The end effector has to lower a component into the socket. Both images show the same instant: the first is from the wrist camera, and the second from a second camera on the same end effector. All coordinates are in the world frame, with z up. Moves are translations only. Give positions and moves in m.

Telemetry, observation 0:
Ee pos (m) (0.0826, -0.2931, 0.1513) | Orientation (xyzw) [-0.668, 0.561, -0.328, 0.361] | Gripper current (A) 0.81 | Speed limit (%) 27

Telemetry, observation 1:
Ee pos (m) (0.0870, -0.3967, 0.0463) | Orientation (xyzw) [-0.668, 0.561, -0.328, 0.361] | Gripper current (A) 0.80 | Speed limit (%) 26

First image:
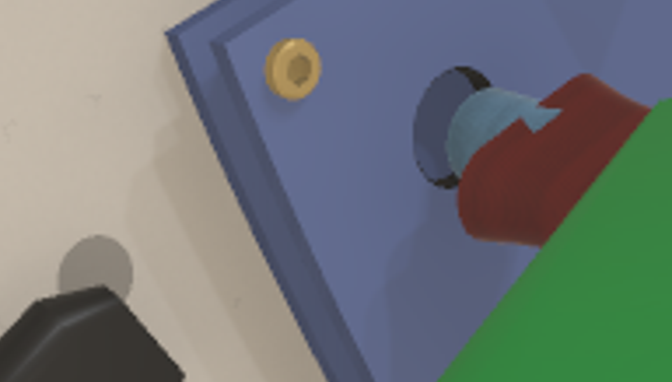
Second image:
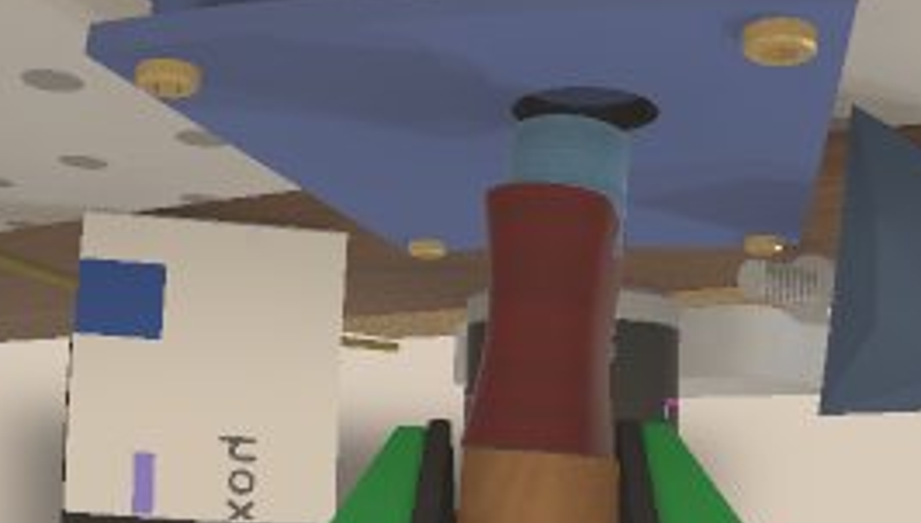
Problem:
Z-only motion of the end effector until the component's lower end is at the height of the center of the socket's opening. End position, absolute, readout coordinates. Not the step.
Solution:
(0.0870, -0.3967, 0.0445)

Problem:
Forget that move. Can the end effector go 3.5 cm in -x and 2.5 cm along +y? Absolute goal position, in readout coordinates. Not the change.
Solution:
(0.0520, -0.3717, 0.0463)
